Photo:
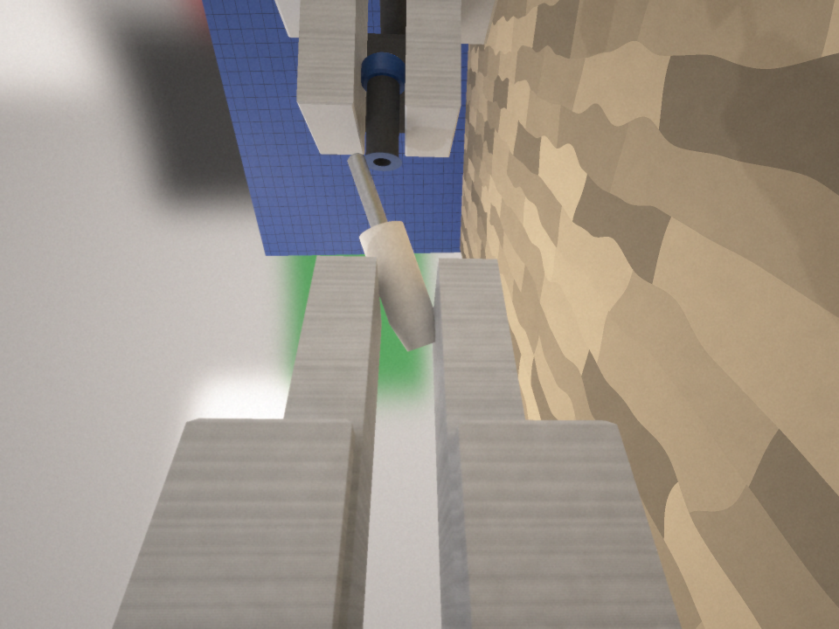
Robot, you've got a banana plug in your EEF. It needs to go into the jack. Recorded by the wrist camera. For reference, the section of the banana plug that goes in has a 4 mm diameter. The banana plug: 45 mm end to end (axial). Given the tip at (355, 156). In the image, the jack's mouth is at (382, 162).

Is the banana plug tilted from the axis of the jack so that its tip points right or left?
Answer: Left
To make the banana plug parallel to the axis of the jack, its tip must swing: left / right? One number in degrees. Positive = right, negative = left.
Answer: 20
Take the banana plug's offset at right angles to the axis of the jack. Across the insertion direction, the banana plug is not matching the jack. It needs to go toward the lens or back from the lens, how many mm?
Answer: Back from the lens, 5 mm.
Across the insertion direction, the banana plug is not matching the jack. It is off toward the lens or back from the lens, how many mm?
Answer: Toward the lens, 5 mm.
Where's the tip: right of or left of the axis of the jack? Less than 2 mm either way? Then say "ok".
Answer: Left
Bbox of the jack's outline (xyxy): [373, 157, 391, 166]
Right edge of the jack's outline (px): (391, 162)
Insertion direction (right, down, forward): [0.01, -1.00, 0.08]
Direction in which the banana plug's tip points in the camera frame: [-0.33, -0.94, 0.06]
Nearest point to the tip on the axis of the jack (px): (381, 168)
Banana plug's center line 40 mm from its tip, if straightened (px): (350, 334)
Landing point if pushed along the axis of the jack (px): (355, 150)
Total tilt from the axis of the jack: 20 degrees
